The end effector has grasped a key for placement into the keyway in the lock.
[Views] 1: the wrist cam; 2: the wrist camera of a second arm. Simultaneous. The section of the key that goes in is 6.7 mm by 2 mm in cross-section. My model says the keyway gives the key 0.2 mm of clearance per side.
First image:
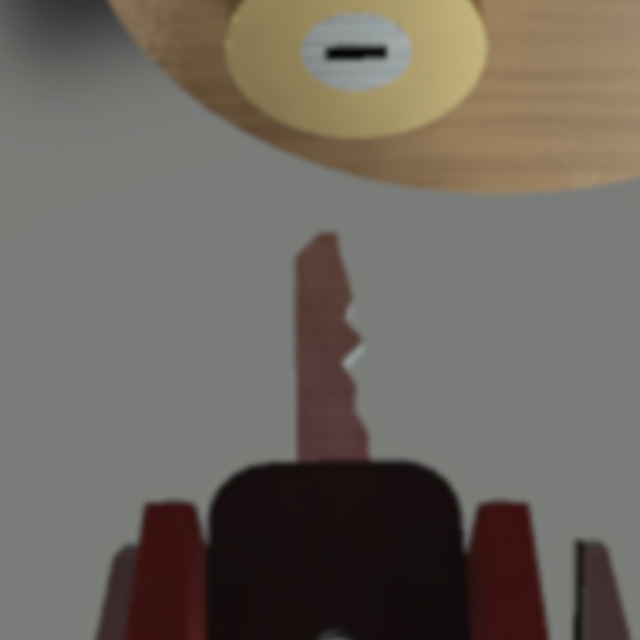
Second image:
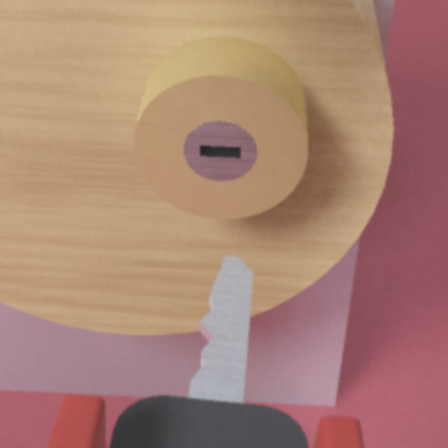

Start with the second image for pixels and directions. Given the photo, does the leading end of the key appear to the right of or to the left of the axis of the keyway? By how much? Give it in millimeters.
right, 3 mm
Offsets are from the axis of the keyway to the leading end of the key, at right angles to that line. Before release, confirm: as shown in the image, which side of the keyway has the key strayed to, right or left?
Right
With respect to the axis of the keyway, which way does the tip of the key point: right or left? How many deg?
right, 1 degree
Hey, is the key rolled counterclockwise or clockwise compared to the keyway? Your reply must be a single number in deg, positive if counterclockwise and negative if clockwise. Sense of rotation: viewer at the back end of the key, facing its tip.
-3
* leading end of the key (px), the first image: [327, 239]
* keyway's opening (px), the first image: [356, 52]
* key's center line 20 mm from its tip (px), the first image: [331, 407]
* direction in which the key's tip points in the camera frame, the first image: [-0.02, -0.92, 0.38]
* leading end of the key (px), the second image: [230, 261]
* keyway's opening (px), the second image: [220, 151]
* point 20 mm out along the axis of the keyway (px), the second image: [212, 227]
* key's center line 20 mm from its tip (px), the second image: [219, 367]
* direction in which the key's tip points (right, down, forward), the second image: [0.06, -0.60, 0.80]
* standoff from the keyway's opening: 28 mm
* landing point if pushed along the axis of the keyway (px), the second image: [238, 152]
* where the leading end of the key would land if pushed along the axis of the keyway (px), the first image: [328, 53]
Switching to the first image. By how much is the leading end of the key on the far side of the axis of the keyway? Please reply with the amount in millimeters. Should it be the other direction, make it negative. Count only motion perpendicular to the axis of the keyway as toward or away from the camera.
0
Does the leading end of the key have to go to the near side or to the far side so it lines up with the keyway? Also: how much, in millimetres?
0 mm
